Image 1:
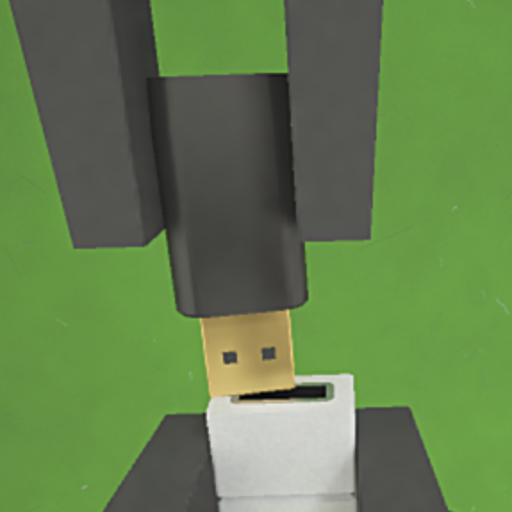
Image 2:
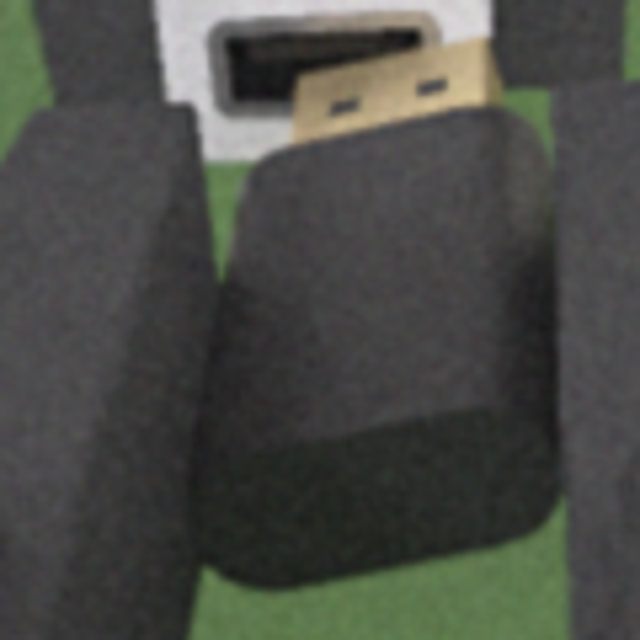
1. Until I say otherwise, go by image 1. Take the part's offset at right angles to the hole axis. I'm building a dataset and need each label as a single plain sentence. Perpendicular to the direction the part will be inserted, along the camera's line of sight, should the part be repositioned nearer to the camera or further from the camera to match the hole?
It should be repositioned nearer to the camera.
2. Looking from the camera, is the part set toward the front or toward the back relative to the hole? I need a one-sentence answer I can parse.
It is set toward the back.
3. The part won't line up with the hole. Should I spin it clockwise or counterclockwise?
Spin it 11° clockwise.
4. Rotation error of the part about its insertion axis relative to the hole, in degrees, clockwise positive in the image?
-11
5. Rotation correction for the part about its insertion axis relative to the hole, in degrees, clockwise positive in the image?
+11
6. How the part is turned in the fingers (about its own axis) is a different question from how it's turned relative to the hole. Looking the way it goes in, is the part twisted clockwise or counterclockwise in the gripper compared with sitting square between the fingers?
It's twisted counterclockwise in the gripper.
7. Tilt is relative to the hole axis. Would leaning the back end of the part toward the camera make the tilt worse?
No
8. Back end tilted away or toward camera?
away
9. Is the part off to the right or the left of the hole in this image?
The left
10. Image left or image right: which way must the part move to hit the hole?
Image right
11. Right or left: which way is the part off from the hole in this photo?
It's off to the left.
